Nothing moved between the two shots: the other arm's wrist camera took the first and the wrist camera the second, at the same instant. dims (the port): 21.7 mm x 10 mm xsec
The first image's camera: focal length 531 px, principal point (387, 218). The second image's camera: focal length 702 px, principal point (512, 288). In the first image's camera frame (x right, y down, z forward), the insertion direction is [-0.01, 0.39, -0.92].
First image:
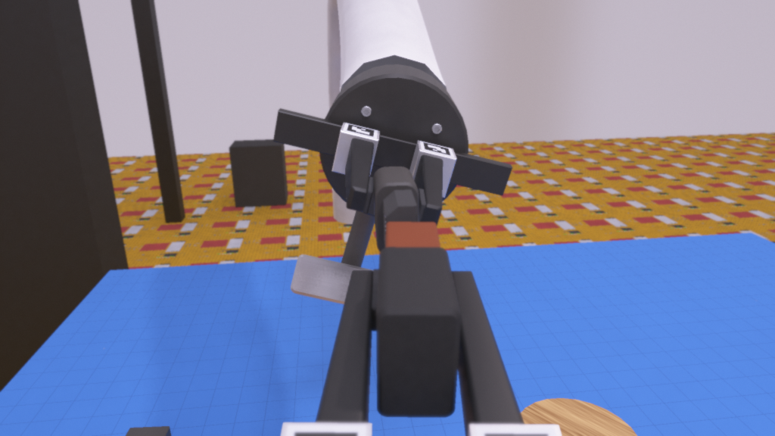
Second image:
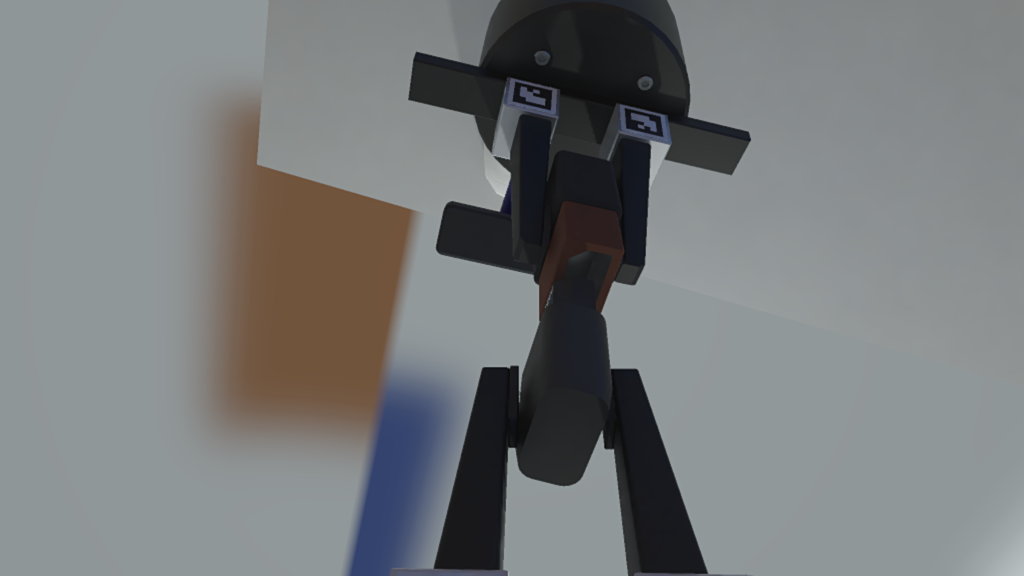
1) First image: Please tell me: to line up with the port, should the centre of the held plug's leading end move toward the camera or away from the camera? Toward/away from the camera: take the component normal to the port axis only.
away
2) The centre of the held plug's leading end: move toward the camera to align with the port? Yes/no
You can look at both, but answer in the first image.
no
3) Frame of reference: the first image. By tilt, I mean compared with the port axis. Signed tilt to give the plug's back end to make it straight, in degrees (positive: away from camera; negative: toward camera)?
-5°
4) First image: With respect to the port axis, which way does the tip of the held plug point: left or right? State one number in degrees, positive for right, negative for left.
+4
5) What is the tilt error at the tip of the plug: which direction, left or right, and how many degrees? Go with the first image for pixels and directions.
Right, 4°
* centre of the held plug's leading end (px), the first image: (401, 239)
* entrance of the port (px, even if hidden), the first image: (410, 261)
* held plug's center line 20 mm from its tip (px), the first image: (397, 218)
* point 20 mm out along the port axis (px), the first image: (408, 233)
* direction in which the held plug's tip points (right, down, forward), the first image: [0.05, 0.31, -0.95]
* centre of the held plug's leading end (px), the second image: (563, 311)
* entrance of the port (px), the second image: (580, 287)
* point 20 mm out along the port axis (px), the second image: (584, 338)
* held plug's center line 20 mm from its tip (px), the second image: (562, 356)
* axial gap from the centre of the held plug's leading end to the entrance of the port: 2.3 mm
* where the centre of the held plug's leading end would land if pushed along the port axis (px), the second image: (562, 306)
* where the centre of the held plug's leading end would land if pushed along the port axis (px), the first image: (401, 242)
